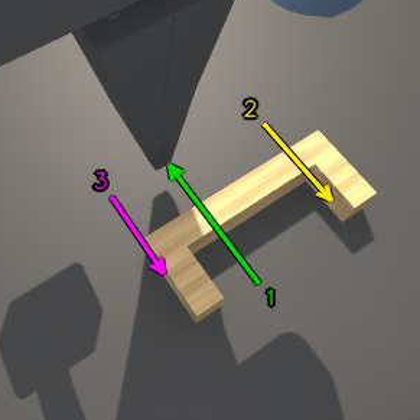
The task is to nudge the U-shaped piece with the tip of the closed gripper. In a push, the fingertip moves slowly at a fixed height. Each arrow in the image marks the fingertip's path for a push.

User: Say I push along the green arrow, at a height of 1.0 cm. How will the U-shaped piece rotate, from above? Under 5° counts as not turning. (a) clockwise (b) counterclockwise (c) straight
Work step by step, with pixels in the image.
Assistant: The push goes from [258, 282] to [170, 166].
In the image, it goes mostly up.
The center of mass is at [251, 211].
The push's line passes left of the center of mass.
Pushing up, left of the center of mass, turns it clockwise.
Answer: a
